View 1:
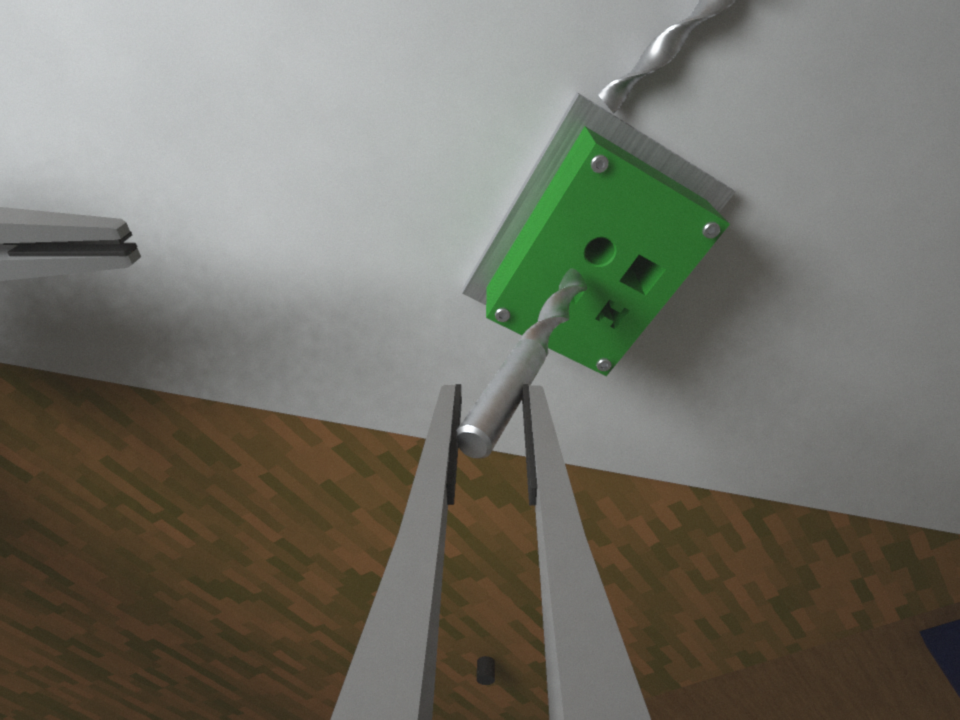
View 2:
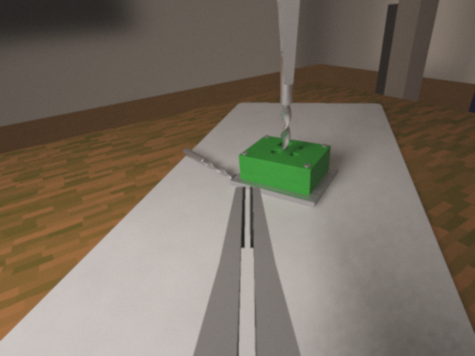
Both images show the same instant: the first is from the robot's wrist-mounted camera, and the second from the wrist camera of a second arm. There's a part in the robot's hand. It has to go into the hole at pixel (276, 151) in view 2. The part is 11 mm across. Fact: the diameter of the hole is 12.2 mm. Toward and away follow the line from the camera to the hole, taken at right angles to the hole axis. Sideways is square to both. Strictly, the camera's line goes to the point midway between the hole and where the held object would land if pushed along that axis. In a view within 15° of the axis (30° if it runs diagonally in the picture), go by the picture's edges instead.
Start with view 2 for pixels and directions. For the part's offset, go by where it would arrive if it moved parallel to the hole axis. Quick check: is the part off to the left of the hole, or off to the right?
It's off to the right.

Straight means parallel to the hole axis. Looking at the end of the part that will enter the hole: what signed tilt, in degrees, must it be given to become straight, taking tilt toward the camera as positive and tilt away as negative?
21°

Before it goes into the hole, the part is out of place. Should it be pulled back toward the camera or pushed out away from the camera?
Pushed out

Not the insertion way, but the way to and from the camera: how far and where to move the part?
8.9 mm farther from the camera
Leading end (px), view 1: (577, 279)
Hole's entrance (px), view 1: (600, 252)
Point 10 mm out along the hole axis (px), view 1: (603, 261)
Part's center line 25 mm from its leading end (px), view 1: (561, 304)
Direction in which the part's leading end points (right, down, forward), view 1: [0.38, -0.50, 0.78]
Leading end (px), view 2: (285, 148)
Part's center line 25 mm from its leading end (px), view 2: (285, 132)
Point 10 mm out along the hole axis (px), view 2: (276, 143)
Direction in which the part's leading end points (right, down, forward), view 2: [0.10, 0.64, 0.76]
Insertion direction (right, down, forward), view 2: [0.07, 0.87, 0.48]
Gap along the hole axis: 6.8 mm
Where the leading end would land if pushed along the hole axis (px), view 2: (285, 154)
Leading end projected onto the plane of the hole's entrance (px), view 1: (575, 272)

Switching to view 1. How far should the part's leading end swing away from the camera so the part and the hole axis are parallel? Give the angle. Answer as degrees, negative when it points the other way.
-9

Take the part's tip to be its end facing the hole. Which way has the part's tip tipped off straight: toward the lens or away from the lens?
Away from the lens, by 9°.

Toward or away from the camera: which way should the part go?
Toward the camera

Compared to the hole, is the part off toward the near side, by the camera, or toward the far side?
Toward the far side, 5.1 mm.

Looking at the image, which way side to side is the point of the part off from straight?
Right
